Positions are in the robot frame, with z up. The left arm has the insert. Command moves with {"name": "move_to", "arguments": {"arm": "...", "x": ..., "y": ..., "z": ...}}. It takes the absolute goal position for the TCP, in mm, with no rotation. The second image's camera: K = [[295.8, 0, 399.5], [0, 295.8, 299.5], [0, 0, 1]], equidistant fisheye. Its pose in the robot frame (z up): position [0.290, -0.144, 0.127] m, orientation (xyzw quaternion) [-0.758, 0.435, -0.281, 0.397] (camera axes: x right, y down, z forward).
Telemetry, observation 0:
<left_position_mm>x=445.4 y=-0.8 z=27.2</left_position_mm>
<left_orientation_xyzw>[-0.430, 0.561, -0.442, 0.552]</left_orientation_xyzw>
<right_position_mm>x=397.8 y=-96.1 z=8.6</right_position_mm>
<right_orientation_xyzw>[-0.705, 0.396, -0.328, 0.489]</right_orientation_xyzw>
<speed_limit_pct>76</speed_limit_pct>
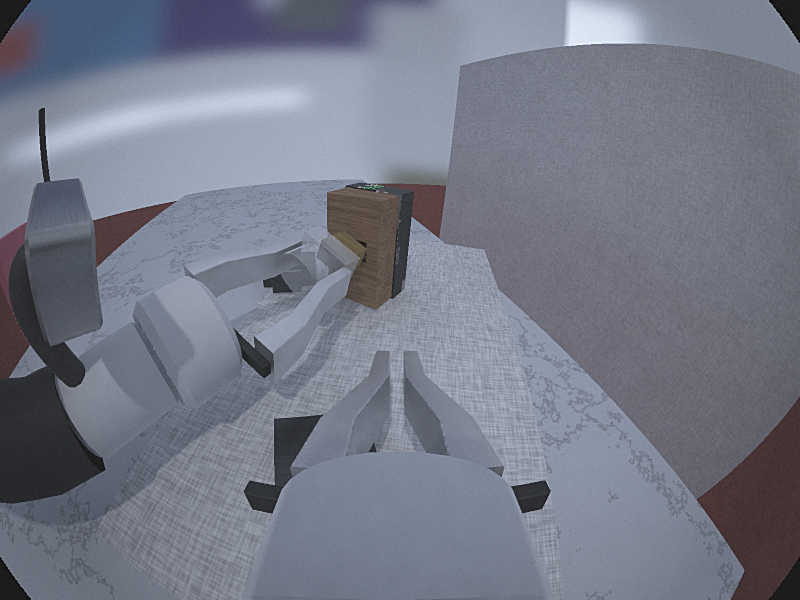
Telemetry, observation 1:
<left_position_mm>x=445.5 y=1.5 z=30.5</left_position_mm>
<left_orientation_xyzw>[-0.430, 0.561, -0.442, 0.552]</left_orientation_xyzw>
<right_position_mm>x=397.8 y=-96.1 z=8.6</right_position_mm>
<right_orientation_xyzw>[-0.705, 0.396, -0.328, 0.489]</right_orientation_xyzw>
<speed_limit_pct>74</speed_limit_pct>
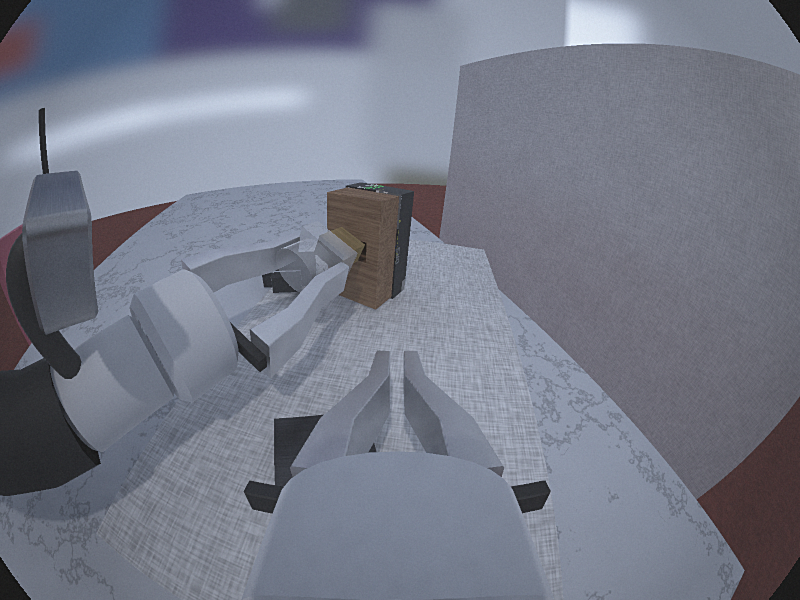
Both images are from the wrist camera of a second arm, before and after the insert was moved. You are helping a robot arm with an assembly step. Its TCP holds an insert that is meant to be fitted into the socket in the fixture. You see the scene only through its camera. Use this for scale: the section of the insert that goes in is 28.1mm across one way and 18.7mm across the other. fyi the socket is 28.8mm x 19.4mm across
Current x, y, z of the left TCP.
x=445.5 y=1.5 z=30.5
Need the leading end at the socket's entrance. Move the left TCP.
{"name": "move_to", "arguments": {"arm": "left", "x": 450.2, "y": 1.6, "z": 23.7}}
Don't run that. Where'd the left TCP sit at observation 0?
x=445.4 y=-0.8 z=27.2
